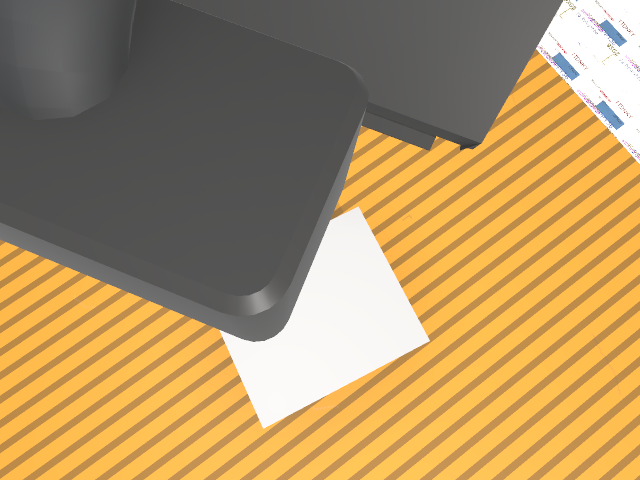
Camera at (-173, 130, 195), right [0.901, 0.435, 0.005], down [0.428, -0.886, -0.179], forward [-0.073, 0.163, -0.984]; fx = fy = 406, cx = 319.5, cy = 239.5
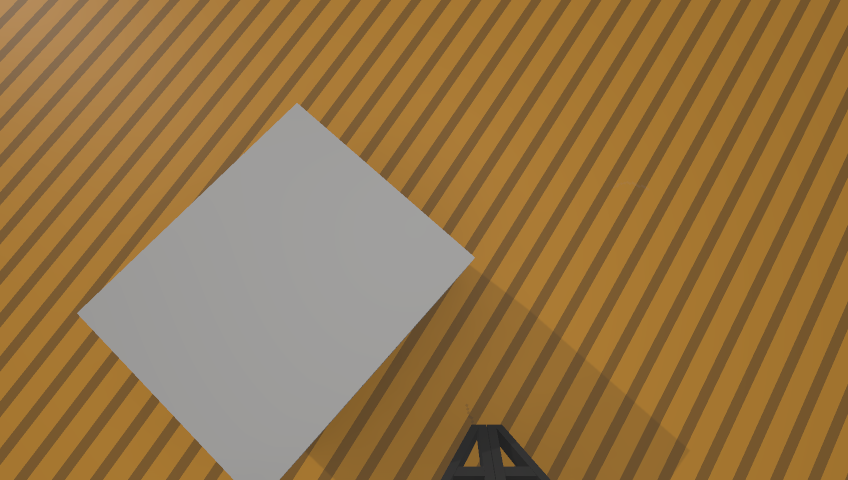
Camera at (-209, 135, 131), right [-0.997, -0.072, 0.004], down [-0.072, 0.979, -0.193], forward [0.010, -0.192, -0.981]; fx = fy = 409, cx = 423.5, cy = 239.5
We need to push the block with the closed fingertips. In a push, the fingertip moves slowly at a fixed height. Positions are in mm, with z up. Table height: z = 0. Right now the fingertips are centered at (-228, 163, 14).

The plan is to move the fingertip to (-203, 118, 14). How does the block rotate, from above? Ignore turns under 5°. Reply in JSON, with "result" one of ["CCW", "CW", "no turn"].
{"result": "CCW"}

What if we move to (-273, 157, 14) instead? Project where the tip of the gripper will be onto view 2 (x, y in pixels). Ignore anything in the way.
(654, 421)

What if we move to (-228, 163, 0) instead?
(479, 418)

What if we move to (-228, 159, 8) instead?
(483, 412)

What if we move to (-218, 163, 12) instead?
(447, 426)

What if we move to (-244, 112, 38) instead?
(579, 231)

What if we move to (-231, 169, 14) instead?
(495, 455)

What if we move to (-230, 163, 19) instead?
(497, 436)

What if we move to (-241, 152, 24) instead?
(548, 397)
